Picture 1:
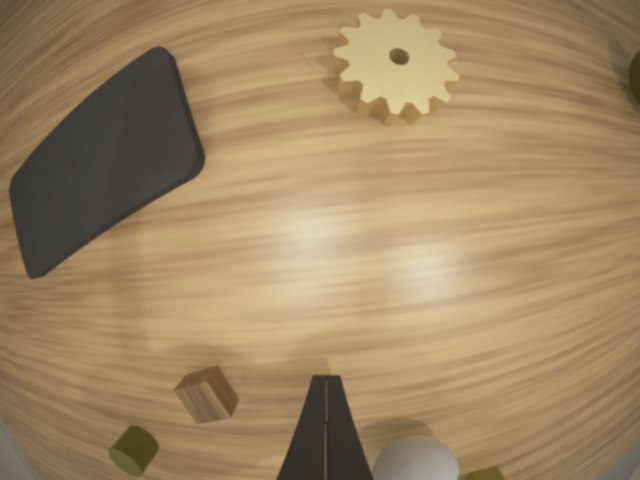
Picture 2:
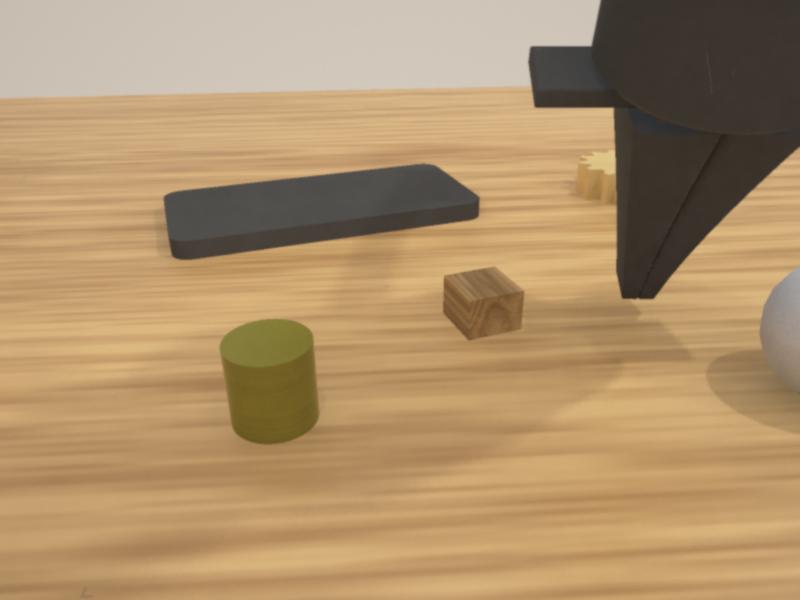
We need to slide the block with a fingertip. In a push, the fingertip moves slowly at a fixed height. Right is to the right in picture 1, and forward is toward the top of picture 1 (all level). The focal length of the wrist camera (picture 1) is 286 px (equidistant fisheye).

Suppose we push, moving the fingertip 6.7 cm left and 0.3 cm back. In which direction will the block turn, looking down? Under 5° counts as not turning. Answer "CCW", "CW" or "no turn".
CCW

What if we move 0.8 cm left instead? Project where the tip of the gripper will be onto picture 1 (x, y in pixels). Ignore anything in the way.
(307, 382)
